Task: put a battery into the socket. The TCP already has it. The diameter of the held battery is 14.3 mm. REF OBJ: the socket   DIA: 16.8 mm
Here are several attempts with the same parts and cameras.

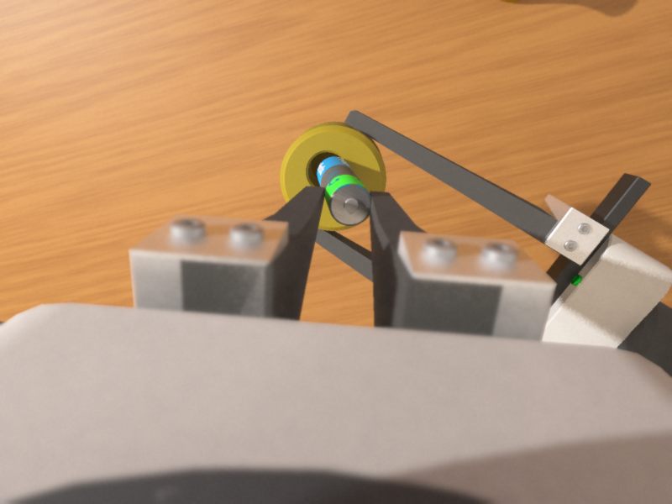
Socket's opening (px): [327, 172]

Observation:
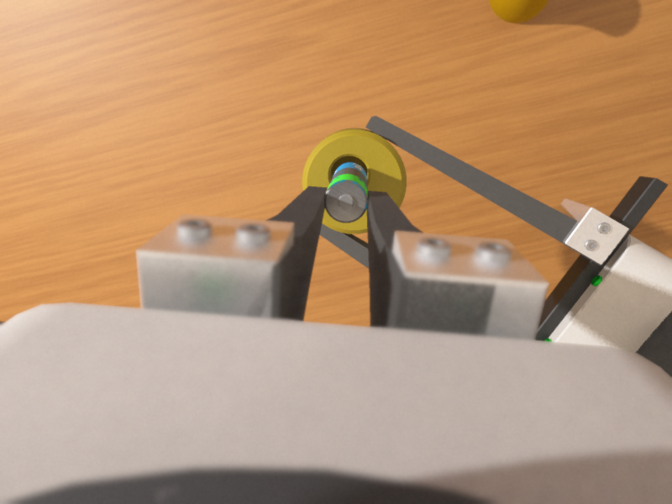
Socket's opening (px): [349, 175]

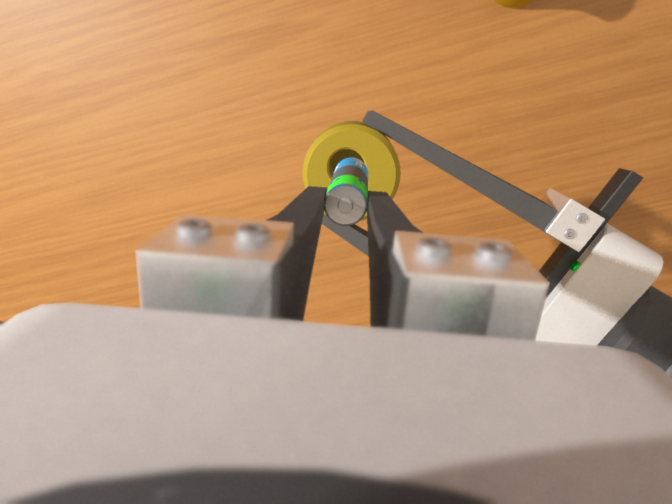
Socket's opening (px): [346, 167]

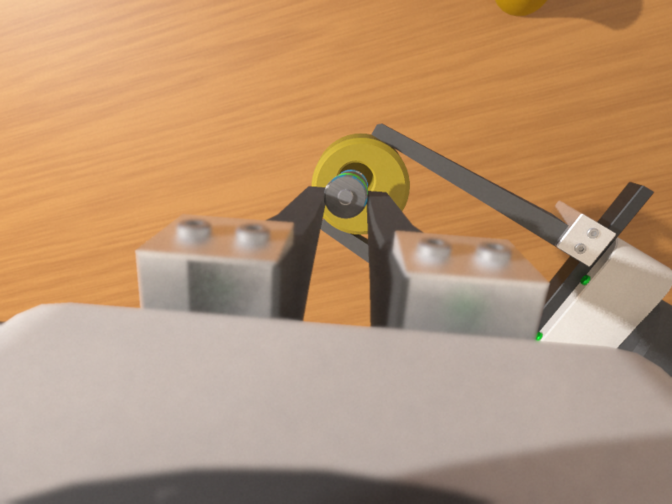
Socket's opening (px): [355, 180]

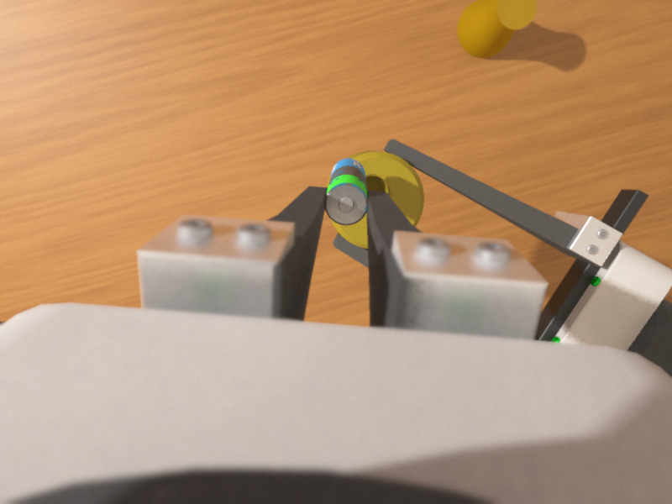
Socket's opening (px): [372, 194]

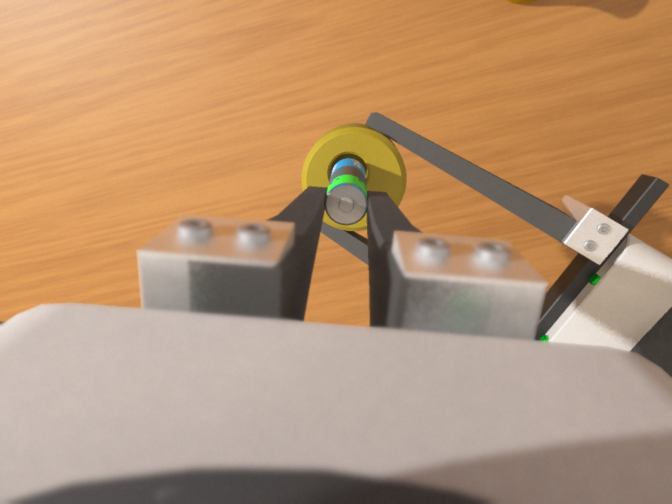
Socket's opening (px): [348, 173]

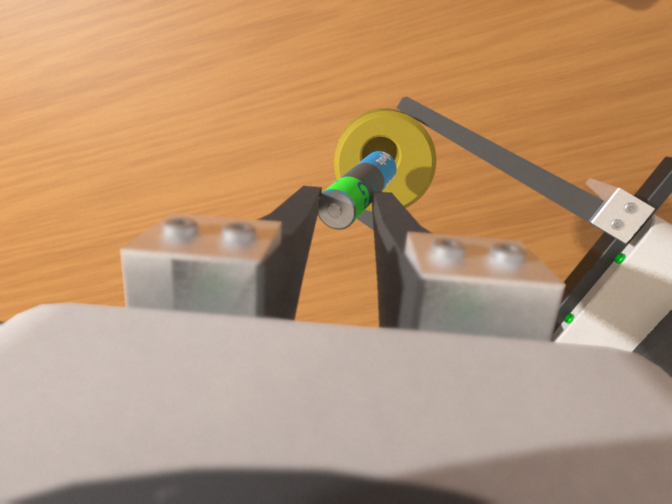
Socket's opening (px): [380, 156]

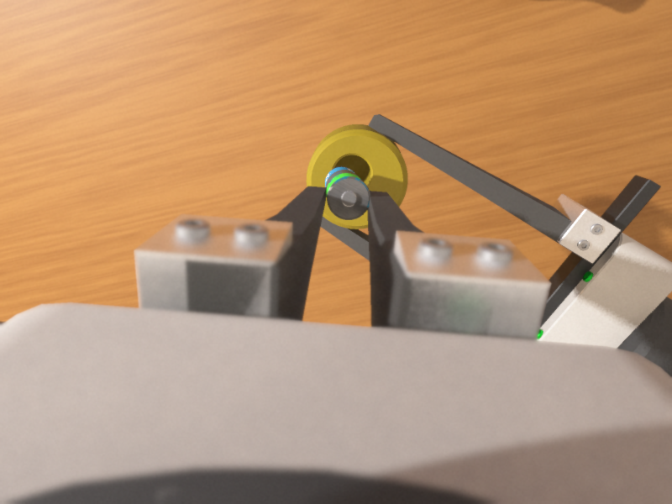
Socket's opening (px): [352, 174]
